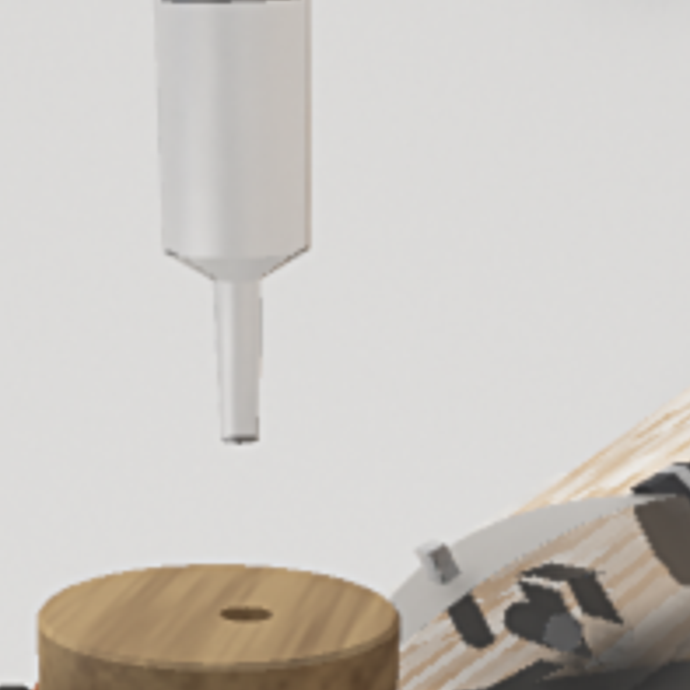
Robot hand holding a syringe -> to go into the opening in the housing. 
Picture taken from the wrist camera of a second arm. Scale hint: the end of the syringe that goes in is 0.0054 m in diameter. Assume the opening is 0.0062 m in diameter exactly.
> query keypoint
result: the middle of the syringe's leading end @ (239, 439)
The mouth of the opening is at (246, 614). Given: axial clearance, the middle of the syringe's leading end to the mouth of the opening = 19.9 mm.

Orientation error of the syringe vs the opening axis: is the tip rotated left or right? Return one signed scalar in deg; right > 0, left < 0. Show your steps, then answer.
Tip at (239, 439)
30 mm back along its center line: (234, 153)
If it were straight, that would be at (242, 153)
The difference has a component of 8.3 px left
At about 9.54 px/mm, that's 8.3 / 9.54 = 0.9 mm
Its back end leans asin(0.9 / 30) = 2° that way, so its tip points right
Answer: 2
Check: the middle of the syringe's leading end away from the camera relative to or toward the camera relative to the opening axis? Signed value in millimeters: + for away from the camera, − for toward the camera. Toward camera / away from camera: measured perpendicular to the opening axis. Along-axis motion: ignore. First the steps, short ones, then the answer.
Tip at (239, 439), opening at (246, 614)
Gap along the axis ≈ 19.9 mm
Pushed straight in, it lands at (238, 610)
Its miss has a component of 3.4 px away from the camera
Scale that way ≈ 2.4 px/mm
Offset = 3.4 / 2.4 = 1.4 mm
Answer: 1.4
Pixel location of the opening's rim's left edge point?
(219, 613)
